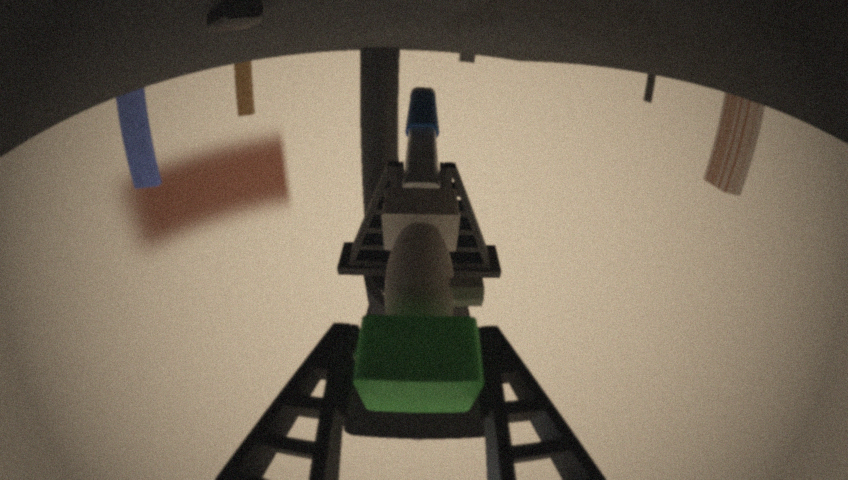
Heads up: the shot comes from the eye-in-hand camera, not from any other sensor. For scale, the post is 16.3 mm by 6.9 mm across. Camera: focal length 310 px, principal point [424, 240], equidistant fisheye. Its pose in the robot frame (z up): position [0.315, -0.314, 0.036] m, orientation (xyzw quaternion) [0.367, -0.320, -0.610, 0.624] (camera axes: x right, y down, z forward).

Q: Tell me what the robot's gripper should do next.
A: It's lined up and straight, so guide it straight on.

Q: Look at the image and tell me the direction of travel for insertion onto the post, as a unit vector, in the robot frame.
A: [-0.98, -0.04, -0.20]

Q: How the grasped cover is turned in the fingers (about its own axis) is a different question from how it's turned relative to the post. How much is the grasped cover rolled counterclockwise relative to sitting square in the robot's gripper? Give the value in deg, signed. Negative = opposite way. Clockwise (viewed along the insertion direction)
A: 0
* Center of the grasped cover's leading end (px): [420, 205]
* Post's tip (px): [421, 189]
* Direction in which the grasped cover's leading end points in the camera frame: [0.00, -0.68, 0.73]
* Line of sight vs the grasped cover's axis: 37 degrees
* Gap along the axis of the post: 12 mm
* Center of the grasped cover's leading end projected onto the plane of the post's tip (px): [421, 189]
